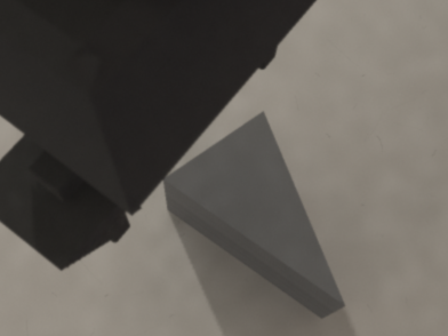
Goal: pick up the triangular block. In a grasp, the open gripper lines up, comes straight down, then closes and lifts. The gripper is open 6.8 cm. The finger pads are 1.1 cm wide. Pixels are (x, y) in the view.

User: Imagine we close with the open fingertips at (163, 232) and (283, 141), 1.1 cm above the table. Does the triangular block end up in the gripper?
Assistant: Yes
